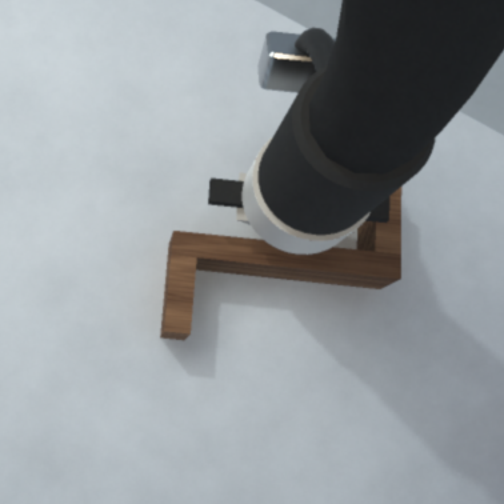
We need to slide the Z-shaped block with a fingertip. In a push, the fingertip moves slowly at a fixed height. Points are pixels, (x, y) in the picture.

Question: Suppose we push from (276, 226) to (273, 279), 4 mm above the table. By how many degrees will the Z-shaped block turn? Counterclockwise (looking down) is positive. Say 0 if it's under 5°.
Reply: 0
